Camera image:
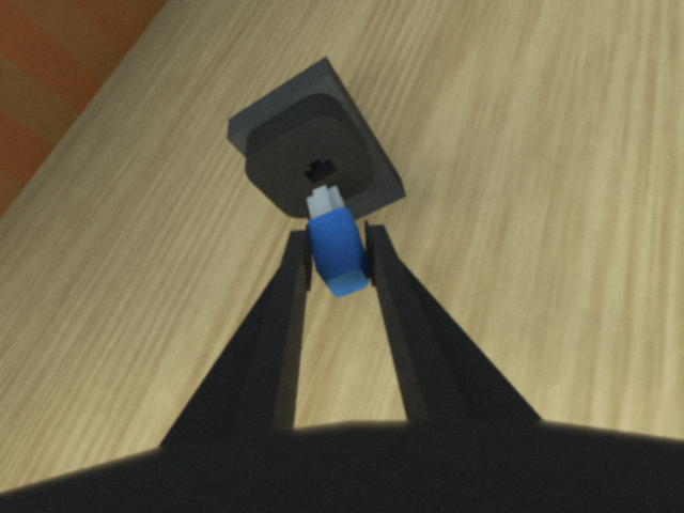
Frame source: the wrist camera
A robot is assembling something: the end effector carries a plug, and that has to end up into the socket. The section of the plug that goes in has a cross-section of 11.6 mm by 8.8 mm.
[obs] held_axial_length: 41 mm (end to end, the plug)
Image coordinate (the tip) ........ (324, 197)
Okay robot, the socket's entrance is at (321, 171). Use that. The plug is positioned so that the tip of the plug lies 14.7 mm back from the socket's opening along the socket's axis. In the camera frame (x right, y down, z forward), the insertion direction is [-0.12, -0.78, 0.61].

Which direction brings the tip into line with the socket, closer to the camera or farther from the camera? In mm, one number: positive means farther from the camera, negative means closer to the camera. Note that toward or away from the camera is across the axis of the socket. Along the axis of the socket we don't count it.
-0.1

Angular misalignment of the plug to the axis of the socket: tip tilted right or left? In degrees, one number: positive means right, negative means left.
-5.0

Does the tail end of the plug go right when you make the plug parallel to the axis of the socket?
no

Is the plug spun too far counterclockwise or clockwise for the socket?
Clockwise

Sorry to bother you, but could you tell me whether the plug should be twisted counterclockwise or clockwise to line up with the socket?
Counterclockwise

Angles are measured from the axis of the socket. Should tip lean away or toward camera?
toward

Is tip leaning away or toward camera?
away

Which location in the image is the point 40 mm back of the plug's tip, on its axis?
(347, 282)

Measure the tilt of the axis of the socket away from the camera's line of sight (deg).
40.1°

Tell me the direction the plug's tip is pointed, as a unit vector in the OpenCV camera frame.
[-0.20, -0.74, 0.64]

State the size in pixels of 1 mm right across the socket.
2.5

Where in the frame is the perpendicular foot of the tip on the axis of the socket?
(324, 197)

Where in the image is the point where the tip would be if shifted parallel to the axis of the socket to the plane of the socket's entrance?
(321, 171)
